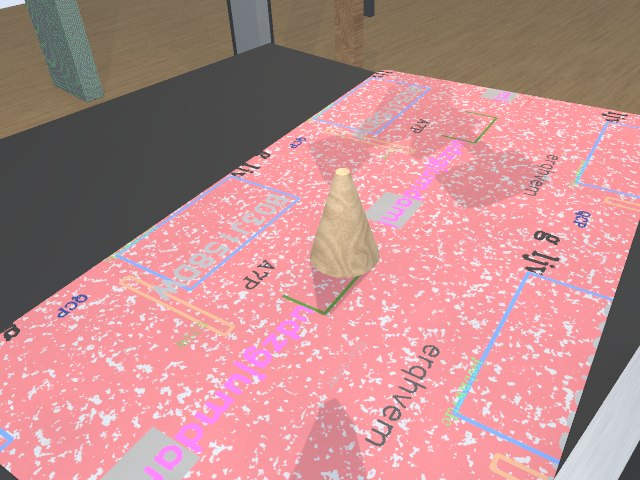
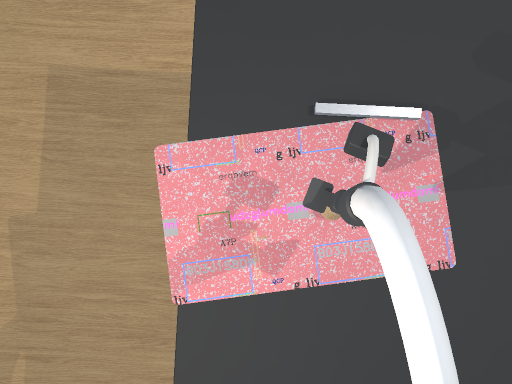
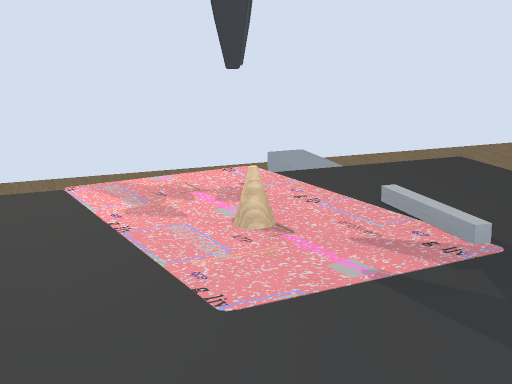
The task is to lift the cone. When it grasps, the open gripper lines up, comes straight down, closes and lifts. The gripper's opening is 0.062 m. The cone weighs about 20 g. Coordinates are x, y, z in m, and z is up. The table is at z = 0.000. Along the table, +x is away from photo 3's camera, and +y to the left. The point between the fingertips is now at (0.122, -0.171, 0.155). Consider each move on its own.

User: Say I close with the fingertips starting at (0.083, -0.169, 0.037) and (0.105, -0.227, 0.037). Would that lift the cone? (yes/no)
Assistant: no

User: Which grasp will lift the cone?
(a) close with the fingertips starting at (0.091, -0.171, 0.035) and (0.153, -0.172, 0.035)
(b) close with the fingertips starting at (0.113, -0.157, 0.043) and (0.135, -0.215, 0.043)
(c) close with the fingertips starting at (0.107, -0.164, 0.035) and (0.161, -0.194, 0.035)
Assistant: (b)

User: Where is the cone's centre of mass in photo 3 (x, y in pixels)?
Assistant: (254, 206)

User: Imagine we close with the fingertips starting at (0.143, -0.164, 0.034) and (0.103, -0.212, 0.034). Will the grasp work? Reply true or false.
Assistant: true

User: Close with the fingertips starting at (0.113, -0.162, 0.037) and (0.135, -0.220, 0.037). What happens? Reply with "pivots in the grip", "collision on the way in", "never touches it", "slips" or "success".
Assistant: success

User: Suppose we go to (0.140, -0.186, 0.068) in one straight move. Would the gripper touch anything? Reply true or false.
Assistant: false
